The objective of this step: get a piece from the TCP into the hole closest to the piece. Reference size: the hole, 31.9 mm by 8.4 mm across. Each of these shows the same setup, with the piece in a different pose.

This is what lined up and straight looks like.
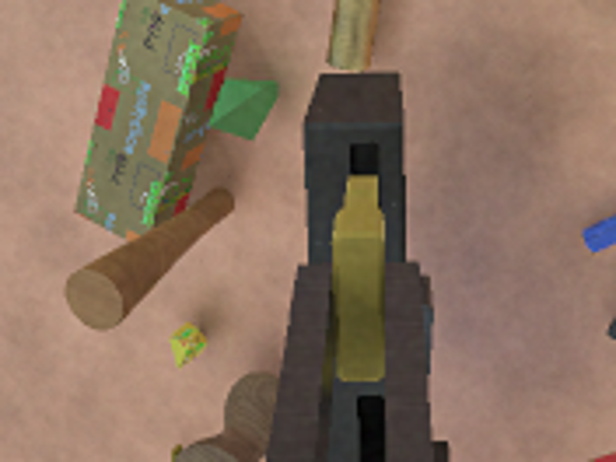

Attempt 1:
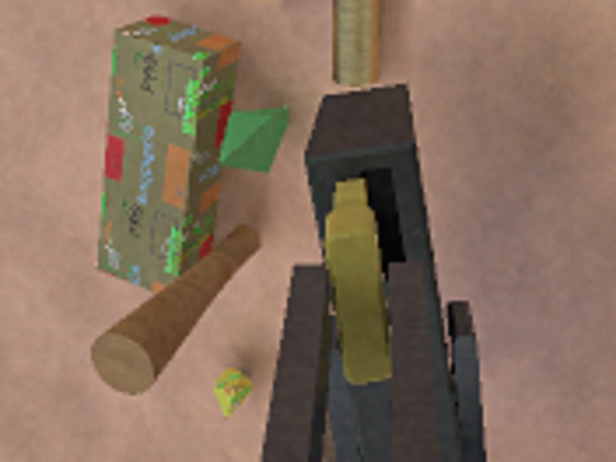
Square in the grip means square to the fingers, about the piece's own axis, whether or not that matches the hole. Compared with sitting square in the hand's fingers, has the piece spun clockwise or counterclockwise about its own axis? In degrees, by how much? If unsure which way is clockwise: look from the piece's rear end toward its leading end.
Counterclockwise, 6 degrees
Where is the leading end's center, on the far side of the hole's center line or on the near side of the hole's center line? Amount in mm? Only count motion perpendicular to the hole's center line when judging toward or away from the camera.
Far side, 1.5 mm
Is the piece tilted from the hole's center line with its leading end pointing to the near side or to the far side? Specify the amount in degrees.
Far side, 1 degree
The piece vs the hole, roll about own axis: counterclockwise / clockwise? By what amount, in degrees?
Clockwise, 2 degrees

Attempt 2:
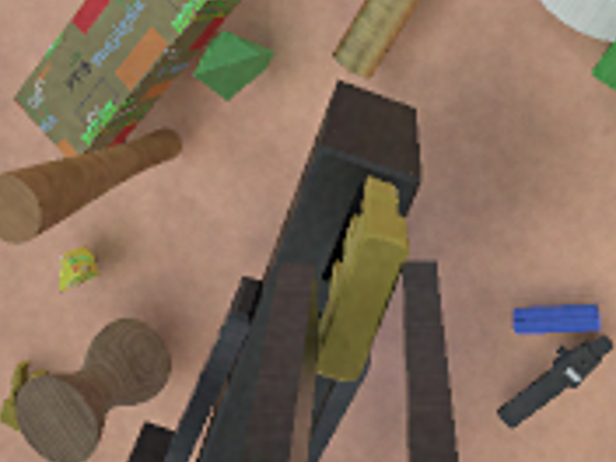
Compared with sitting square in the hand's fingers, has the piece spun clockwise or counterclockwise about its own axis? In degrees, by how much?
Clockwise, 21 degrees
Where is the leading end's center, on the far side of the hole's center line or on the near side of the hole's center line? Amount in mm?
Near side, 6.2 mm
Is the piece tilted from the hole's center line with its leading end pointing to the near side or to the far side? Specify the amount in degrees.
Far side, 3 degrees
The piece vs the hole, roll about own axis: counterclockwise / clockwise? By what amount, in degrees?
Counterclockwise, 1 degree

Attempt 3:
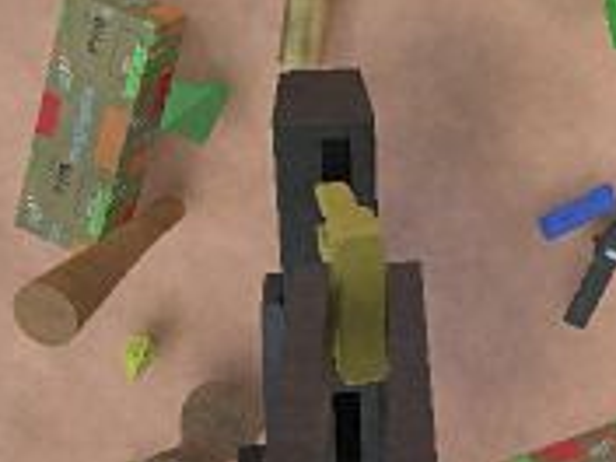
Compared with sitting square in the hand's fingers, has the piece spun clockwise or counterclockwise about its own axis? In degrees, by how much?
0 degrees
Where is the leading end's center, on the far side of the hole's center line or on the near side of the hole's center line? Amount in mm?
Far side, 2.9 mm
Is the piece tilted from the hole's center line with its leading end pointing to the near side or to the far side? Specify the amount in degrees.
Far side, 1 degree
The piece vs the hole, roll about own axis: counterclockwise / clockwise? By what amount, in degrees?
0 degrees

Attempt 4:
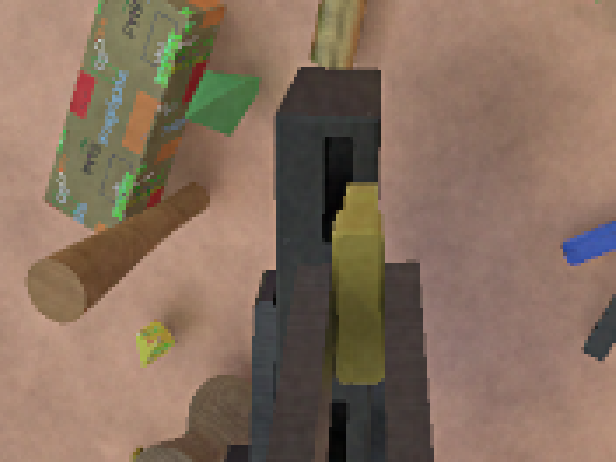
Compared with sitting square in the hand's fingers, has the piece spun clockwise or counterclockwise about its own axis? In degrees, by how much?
0 degrees
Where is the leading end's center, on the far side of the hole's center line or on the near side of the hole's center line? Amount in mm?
Far side, 5.3 mm
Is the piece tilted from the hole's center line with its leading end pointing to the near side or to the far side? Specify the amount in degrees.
Far side, 2 degrees
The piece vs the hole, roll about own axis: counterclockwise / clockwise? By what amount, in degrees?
Counterclockwise, 3 degrees
